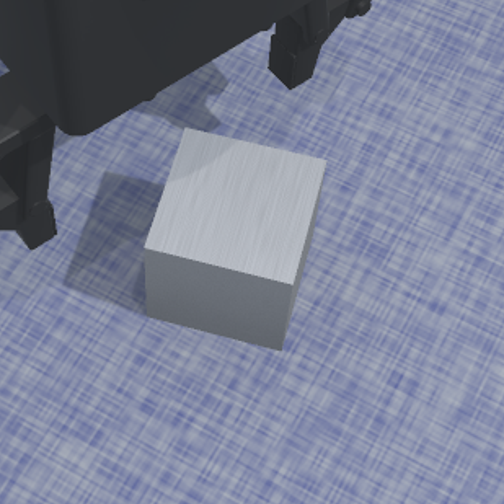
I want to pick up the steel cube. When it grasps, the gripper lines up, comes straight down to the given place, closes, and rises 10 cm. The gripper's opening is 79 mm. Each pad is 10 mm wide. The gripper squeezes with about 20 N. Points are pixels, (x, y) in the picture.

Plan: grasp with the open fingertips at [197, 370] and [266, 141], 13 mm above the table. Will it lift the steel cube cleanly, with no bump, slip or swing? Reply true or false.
true
